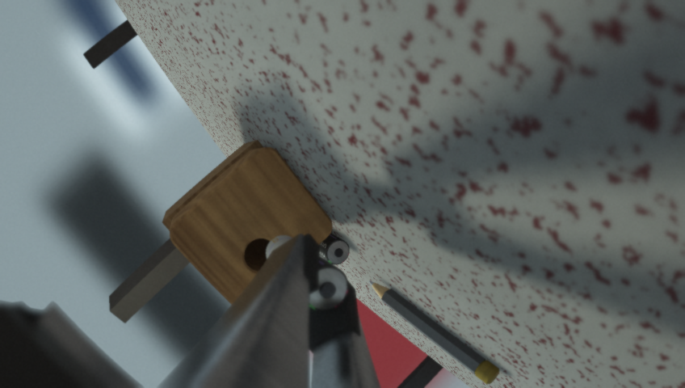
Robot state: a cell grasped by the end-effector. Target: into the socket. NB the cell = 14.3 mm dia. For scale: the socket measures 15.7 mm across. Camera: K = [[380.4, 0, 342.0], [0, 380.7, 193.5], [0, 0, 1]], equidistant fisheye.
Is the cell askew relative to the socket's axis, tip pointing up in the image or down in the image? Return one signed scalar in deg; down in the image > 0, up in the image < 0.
0
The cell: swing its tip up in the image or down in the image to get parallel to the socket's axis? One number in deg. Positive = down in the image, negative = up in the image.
0
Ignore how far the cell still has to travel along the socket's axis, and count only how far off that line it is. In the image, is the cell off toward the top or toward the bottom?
Top
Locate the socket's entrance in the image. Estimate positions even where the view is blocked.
[261, 255]
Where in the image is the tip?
[282, 251]
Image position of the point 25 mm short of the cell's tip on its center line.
[300, 267]
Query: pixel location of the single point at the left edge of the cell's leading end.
[265, 253]
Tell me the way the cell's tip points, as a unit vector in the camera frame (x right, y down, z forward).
[-0.40, -0.08, 0.91]
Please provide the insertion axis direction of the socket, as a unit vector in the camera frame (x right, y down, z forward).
[-0.40, -0.08, 0.91]
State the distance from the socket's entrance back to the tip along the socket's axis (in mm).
19.5
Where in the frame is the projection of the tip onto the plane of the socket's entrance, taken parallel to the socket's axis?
[271, 242]
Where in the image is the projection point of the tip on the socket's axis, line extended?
[270, 266]
